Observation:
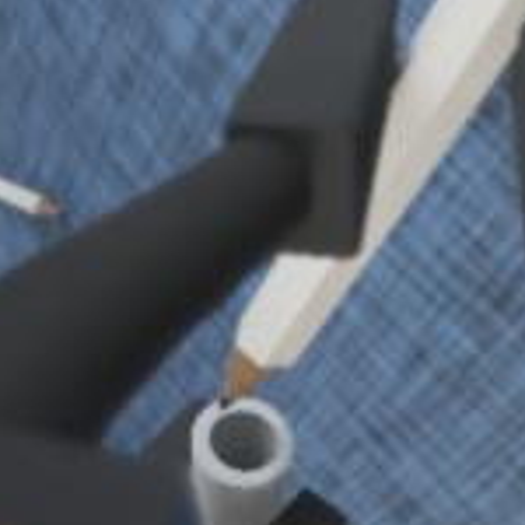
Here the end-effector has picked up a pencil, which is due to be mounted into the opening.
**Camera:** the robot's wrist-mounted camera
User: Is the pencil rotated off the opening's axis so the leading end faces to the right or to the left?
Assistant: Left

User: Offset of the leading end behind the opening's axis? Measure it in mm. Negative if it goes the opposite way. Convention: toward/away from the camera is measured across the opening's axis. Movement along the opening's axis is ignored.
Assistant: 1

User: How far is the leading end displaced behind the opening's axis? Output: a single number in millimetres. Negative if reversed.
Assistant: 1

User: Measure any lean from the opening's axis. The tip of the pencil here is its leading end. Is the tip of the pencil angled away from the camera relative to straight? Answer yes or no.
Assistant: no

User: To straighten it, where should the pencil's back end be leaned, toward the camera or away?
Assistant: It should be leaned toward the camera.
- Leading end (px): (221, 409)
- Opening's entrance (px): (243, 440)
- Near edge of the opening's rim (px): (241, 471)
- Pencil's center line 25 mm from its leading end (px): (291, 305)
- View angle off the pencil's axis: 34°
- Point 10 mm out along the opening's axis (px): (247, 409)
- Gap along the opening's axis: 7 mm
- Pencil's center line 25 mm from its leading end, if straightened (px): (229, 308)
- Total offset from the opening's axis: 3 mm
